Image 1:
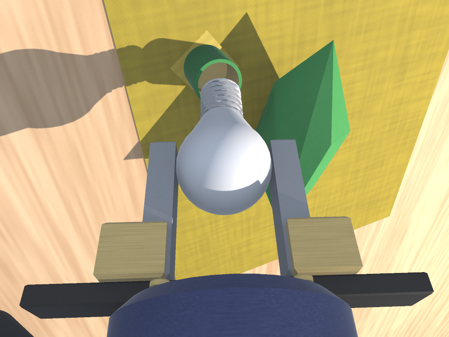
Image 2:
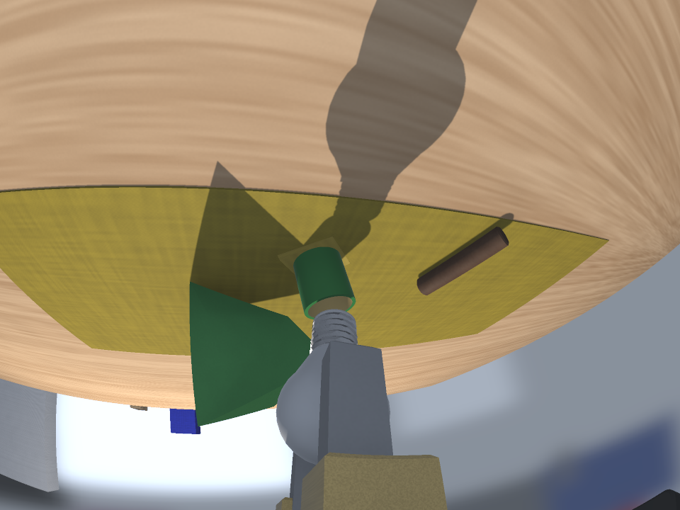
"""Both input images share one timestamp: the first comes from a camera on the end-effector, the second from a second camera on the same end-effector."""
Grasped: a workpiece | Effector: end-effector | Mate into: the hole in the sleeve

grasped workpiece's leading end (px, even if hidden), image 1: (220, 92)
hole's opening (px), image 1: (218, 83)
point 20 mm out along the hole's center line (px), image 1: (233, 101)
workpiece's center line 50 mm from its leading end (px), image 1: (225, 198)
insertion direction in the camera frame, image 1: [-0.29, -0.53, 0.79]
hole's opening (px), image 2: (330, 307)
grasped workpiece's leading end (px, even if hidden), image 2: (334, 323)
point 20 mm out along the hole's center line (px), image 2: (344, 354)
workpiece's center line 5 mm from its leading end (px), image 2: (334, 333)
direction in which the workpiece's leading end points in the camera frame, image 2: [0.00, -0.56, 0.83]
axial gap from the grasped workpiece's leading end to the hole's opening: 7.5 mm
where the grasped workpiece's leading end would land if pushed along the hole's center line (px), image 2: (329, 306)
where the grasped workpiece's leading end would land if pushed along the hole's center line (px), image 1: (215, 86)
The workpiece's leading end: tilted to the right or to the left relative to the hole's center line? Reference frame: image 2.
right
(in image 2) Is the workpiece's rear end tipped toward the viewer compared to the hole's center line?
yes
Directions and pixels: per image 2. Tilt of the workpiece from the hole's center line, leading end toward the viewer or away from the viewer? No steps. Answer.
away
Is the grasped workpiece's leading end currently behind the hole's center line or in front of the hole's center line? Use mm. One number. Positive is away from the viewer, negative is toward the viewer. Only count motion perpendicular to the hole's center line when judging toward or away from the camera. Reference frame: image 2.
-1.7
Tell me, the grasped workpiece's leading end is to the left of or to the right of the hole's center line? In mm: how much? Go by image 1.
left, 1.4 mm
